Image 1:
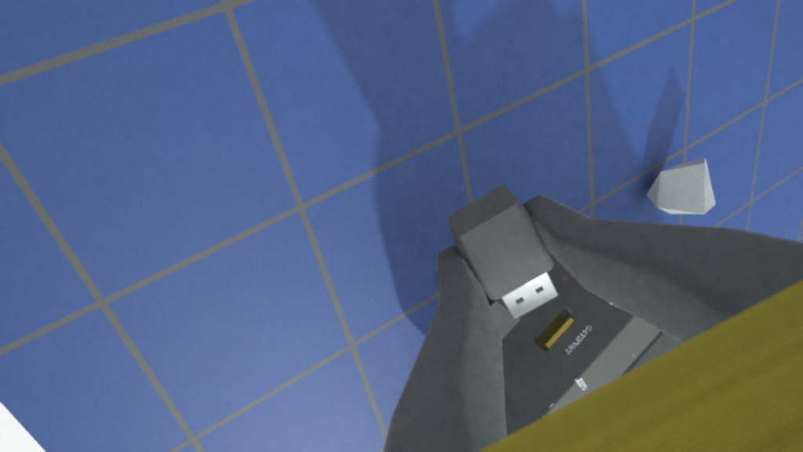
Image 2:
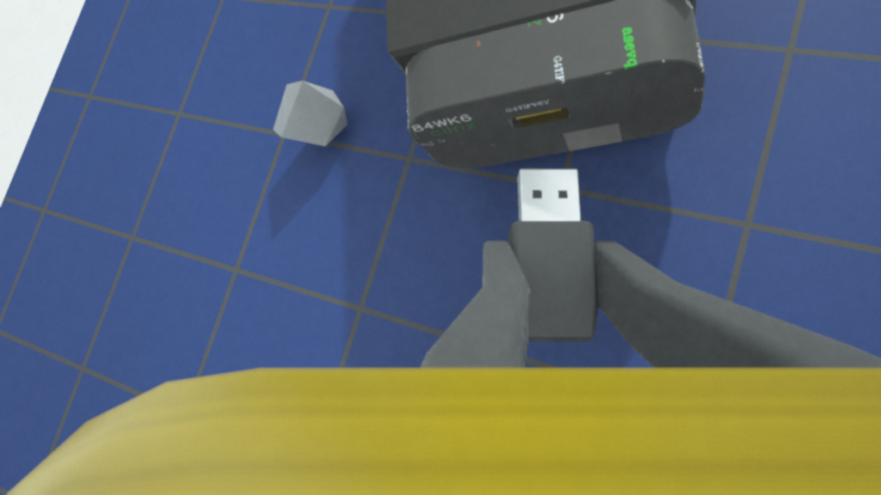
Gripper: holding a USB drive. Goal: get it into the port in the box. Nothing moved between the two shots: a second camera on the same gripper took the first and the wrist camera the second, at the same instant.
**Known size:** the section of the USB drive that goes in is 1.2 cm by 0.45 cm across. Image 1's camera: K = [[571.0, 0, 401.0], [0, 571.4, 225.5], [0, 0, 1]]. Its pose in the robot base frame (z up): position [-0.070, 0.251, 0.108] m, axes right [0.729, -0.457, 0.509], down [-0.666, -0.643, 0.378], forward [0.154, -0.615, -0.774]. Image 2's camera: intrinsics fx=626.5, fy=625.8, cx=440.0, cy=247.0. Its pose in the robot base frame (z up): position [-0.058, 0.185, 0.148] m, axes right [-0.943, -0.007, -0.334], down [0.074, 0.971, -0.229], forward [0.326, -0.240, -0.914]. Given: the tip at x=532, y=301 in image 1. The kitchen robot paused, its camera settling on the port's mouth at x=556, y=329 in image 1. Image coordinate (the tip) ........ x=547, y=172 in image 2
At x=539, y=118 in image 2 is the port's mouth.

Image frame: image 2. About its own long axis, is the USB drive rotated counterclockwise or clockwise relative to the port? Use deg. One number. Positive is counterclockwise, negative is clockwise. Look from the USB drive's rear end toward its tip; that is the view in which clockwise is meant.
-20
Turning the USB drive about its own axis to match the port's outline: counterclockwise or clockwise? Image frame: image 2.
Counterclockwise
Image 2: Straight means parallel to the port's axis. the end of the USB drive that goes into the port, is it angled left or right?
right
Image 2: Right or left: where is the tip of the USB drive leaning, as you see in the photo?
right
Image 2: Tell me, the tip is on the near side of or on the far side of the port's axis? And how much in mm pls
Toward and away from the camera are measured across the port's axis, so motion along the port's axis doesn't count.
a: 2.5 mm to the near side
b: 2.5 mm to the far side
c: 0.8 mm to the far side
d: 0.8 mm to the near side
b
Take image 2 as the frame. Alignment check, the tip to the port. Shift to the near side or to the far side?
Near side
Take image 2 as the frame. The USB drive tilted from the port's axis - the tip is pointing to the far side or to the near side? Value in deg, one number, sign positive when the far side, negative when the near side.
2
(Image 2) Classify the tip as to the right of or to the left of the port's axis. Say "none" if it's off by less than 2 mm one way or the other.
none
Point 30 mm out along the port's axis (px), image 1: x=511, y=263
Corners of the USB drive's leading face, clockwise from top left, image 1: x=507, y=306, x=550, y=283, x=558, y=295, x=515, y=319
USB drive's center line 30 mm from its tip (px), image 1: x=489, y=225
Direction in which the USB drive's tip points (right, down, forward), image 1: [0.45, 0.62, 0.64]
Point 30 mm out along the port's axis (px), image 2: x=553, y=254
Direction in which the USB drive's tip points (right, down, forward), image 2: [0.00, -0.96, 0.28]
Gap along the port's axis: 11.5 mm
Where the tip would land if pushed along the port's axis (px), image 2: x=541, y=123
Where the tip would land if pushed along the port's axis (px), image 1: x=548, y=324
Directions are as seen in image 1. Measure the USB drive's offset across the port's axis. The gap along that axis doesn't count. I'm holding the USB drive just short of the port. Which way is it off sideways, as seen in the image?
Left.
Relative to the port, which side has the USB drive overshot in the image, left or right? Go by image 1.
Left
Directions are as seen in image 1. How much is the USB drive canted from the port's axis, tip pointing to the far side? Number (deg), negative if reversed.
1
